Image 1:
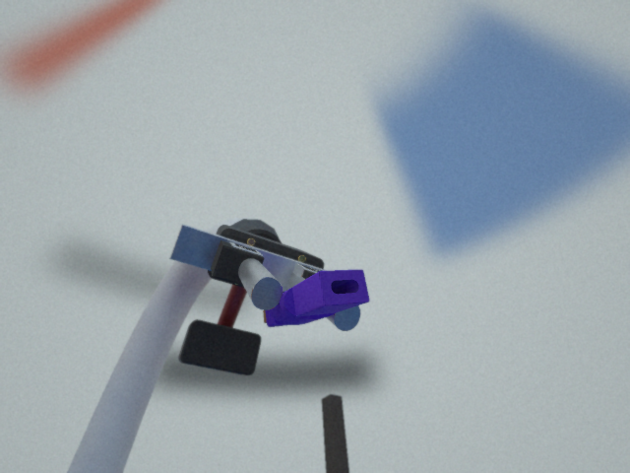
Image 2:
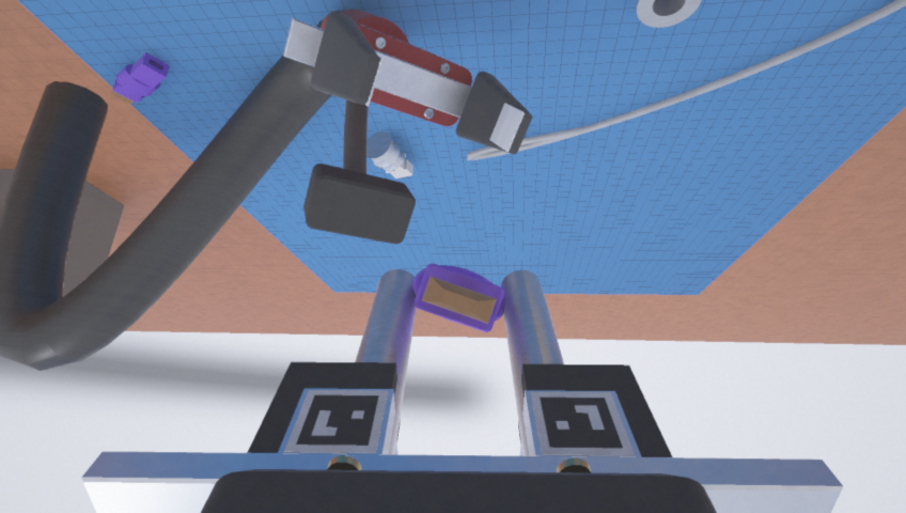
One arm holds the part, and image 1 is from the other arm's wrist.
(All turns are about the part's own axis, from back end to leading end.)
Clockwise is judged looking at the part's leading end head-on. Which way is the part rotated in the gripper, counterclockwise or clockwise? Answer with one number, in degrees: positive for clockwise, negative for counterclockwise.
-18.8
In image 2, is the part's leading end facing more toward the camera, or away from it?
away
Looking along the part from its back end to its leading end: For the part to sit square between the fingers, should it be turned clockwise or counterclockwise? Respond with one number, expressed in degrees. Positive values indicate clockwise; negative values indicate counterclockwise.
-18.8
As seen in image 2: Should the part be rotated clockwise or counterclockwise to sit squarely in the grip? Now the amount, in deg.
counterclockwise, 18.8°
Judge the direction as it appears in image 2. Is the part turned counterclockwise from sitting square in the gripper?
no
